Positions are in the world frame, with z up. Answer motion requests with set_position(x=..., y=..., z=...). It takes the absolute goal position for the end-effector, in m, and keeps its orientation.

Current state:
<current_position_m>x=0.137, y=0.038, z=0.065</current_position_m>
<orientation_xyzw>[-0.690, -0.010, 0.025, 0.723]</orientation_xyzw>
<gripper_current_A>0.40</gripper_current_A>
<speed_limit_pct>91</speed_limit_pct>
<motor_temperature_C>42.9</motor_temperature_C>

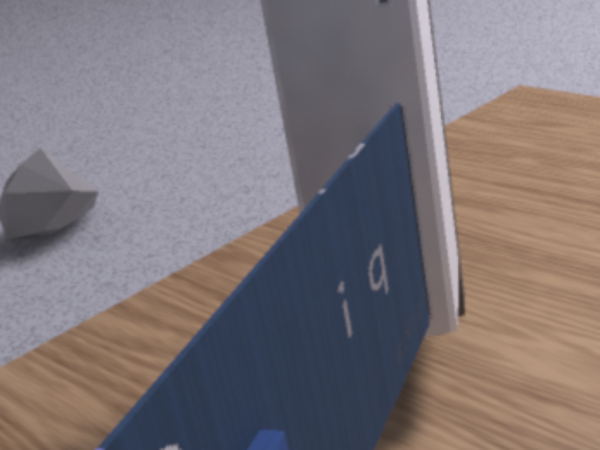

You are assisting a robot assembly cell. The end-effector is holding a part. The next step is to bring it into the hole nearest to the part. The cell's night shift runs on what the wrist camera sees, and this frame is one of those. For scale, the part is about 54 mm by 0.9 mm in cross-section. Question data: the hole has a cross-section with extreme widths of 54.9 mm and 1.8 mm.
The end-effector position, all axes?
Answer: x=0.137, y=0.038, z=0.065
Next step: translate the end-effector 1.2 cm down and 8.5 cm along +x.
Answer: set_position(x=0.222, y=0.038, z=0.053)
